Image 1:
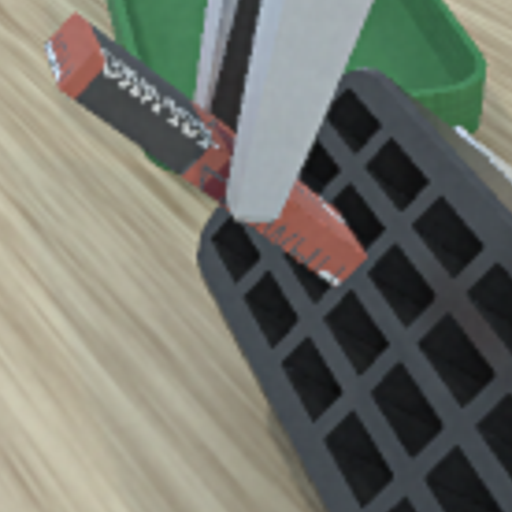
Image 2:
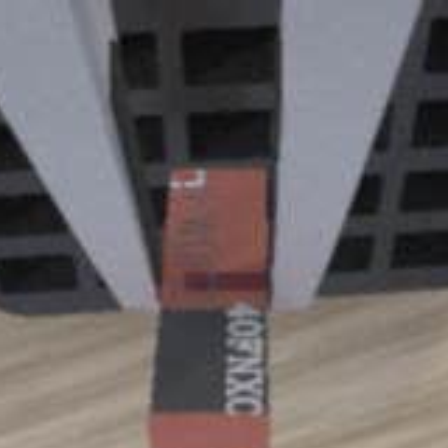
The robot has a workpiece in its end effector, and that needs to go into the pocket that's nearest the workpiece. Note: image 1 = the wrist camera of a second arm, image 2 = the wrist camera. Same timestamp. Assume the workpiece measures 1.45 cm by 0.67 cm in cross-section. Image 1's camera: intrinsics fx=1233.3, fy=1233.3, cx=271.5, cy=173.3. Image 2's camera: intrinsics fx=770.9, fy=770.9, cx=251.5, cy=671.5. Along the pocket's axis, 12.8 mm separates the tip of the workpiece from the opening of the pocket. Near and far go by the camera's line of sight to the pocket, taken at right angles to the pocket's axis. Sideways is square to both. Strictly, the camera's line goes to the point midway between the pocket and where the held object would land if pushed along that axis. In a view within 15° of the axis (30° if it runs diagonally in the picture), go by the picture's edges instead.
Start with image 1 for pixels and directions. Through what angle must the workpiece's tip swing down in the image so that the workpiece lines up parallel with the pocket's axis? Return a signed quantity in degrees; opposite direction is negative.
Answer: -3

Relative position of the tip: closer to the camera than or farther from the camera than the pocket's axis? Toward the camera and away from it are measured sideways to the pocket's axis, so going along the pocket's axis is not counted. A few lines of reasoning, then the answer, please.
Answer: Image 1: tip at [336, 247], pocket at [400, 284]
Image 2: tip at [219, 192], pocket at [233, 135]
Let g be the gap along the axis, d the offset away from image 1's camera, and s the offset downward in image 1
s ≈ 0.6 mm
In image 1 it looks 11.6 mm out along the axis: 0.7 g + 0.71 d = 11.6
In image 2 it looks -3.6 mm across the axis (right is positive): -0.99 d + 0.12 s = -3.6
Solving: g = 12.8 mm, d = 3.7 mm
=> farther

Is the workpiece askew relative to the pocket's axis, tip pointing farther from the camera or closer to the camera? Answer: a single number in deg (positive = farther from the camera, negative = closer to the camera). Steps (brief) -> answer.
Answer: If it were straight, the workpiece would be seen about 48° from end-on
It's seen about 53° from end-on
Its tail end leans 53 - 48 = 5° farther from the camera, so its tip points closer to the camera
=> -5
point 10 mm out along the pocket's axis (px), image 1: [362, 260]
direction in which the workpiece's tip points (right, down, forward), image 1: [0.67, 0.51, 0.54]
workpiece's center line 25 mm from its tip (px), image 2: [215, 291]
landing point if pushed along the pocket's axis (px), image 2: [213, 146]
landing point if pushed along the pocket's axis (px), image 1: [385, 278]
